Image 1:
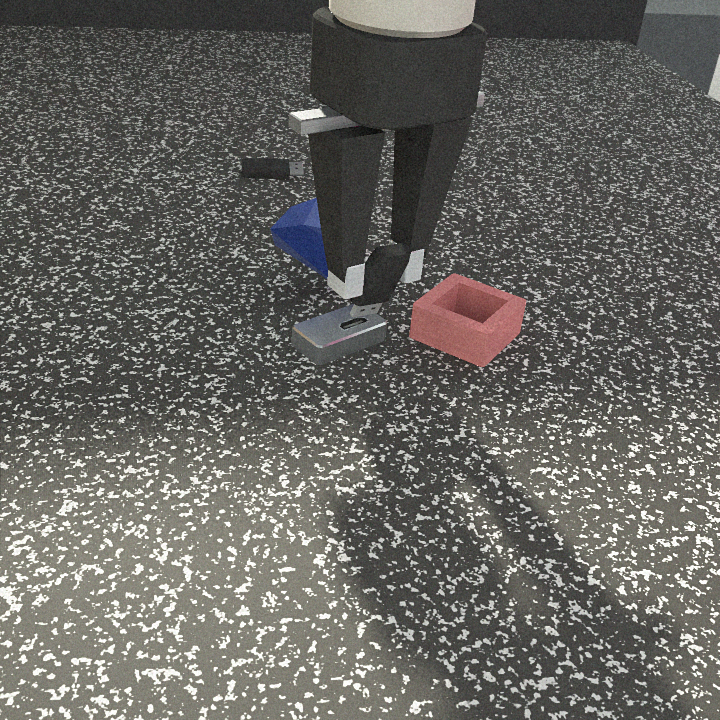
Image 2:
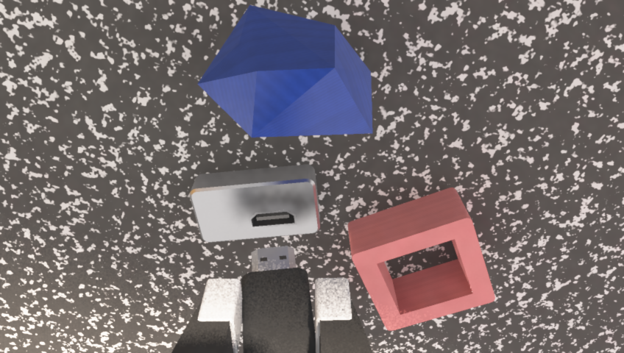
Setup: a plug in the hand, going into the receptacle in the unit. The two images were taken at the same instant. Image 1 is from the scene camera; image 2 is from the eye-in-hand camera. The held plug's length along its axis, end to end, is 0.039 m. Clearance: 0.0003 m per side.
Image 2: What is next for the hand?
Swing the plug's rear end 8° to the left and 18° nearer to the camera, pivoting on its tip. Roll it 6° anticlockwise, as seen from its rear end. Move the plug 1 mm to the left and 6 mm nearer to the camera. Then slide it straight in.
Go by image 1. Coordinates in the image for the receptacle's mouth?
(353, 322)
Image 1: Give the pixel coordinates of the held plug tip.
(362, 312)
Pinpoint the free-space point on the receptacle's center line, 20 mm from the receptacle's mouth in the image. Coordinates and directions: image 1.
(356, 285)
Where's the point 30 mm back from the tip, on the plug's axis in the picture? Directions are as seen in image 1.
(385, 265)
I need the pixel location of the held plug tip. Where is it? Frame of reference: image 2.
(272, 250)
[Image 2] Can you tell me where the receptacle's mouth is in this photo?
(272, 218)
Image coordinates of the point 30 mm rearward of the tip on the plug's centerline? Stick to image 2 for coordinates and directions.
(279, 341)
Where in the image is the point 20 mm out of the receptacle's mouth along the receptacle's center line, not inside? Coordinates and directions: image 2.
(268, 258)
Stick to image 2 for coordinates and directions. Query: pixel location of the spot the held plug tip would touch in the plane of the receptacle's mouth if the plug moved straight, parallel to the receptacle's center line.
(274, 233)
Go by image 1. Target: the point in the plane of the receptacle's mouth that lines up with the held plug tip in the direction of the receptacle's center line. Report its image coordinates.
(360, 328)
